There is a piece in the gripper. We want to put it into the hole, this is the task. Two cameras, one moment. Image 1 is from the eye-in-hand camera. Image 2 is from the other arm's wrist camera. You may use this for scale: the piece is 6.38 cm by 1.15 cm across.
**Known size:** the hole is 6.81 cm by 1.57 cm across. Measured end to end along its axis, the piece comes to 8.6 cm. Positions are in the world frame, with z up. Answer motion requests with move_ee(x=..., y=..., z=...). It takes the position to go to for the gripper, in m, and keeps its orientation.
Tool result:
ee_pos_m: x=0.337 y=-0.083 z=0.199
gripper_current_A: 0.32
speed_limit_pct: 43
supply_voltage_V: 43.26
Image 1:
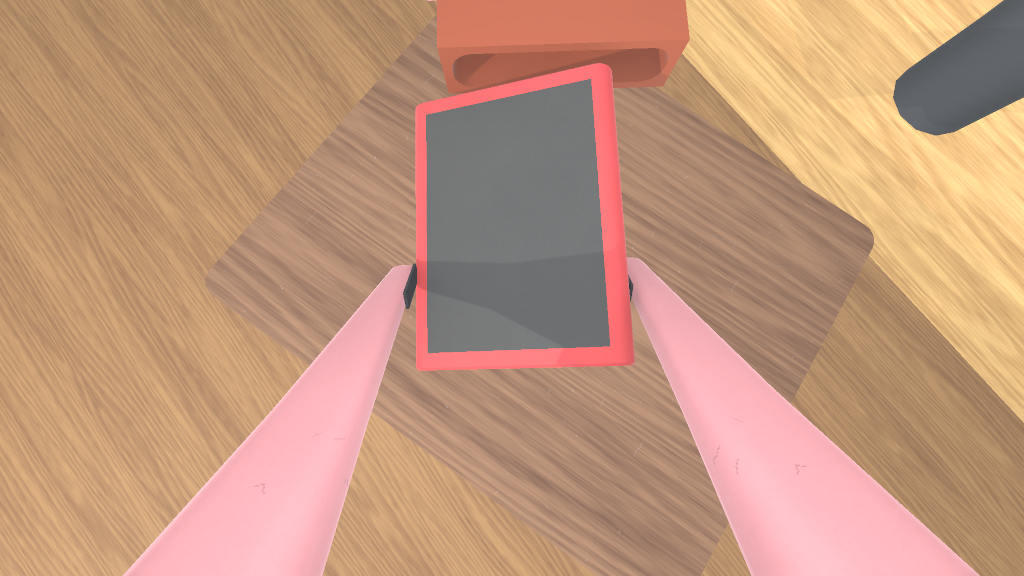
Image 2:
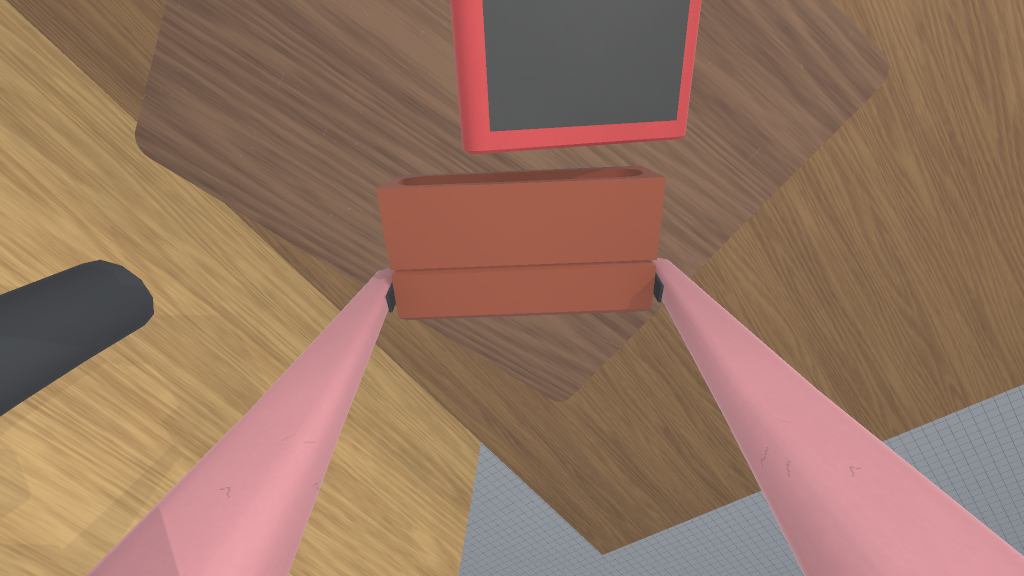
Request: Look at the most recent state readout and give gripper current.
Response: 0.32 A
